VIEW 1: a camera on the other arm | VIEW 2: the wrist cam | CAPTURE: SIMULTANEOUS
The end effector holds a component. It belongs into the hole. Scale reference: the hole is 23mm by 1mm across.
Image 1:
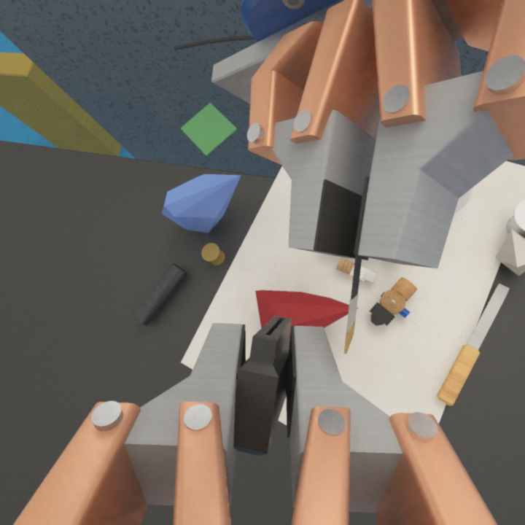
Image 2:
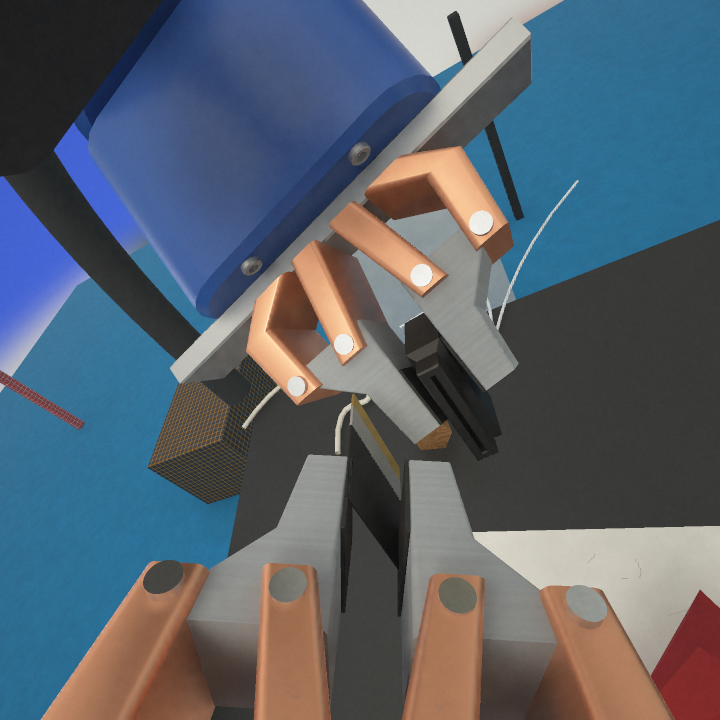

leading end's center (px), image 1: (349, 342)
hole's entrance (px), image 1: (275, 325)
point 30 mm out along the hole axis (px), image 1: (293, 200)
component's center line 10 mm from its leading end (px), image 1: (354, 295)
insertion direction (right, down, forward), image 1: [-0.14, 0.99, 0.02]
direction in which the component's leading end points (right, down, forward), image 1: [-0.11, 0.99, 0.00]
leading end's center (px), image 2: (376, 432)
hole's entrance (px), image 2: (459, 416)
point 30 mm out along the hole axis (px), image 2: (482, 538)
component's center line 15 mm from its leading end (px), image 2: (376, 484)
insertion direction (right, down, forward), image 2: [0.05, -0.52, 0.85]
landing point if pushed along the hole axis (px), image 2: (376, 432)
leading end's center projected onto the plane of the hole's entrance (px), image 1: (349, 343)
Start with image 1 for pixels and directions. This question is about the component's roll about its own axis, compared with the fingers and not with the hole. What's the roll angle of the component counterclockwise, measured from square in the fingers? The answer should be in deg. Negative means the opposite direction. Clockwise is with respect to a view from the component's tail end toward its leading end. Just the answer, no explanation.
27
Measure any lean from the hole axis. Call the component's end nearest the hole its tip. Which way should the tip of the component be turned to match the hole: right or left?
Left
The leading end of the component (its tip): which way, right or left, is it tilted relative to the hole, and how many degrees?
Right, 2°
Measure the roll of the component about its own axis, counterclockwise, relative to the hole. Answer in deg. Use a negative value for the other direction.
-7
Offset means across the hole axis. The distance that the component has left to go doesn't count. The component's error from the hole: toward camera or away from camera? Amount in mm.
Toward camera, 5.8 mm.
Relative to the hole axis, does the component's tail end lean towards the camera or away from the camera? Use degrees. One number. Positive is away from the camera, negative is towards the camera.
1
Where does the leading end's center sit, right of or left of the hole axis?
right
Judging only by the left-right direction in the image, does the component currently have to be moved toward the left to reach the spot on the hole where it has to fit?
Yes
